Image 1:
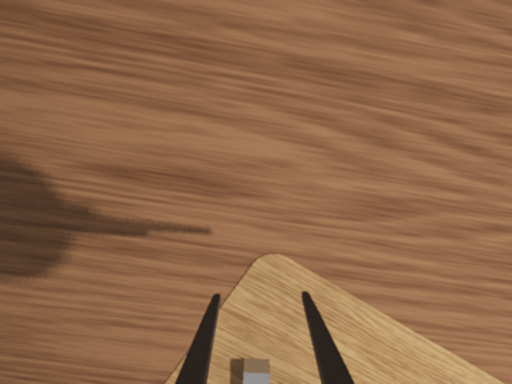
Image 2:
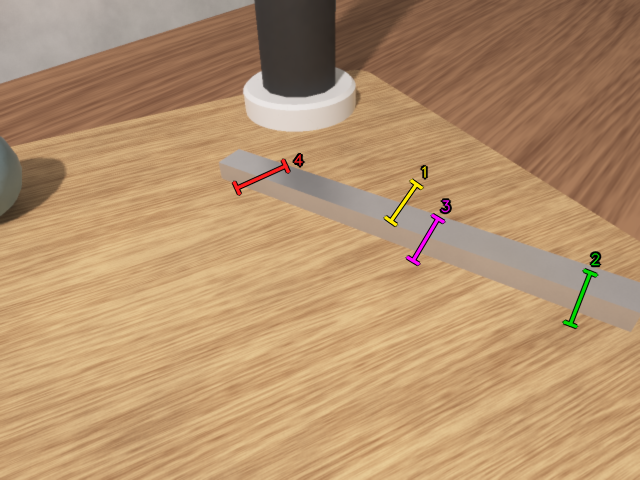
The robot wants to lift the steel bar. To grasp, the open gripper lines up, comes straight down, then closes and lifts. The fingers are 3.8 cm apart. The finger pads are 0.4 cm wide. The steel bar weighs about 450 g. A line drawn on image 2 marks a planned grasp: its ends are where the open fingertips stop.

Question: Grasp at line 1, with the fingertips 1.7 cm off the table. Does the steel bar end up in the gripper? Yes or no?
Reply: No
